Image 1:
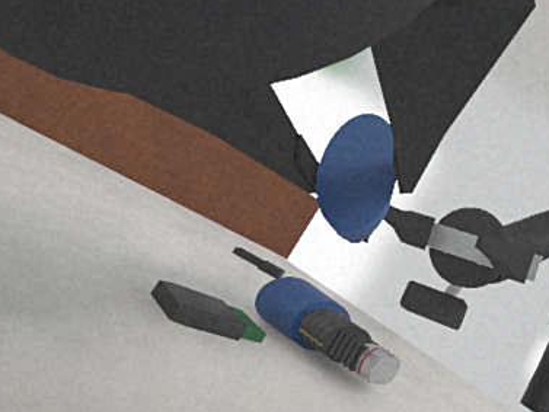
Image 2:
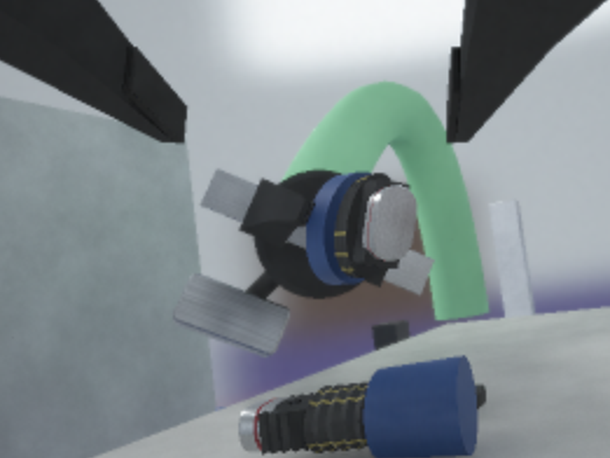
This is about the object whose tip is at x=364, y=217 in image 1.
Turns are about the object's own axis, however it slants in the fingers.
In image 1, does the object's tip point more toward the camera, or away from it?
away
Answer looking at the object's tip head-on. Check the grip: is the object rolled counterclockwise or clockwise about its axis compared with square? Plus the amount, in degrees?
counterclockwise, 14°
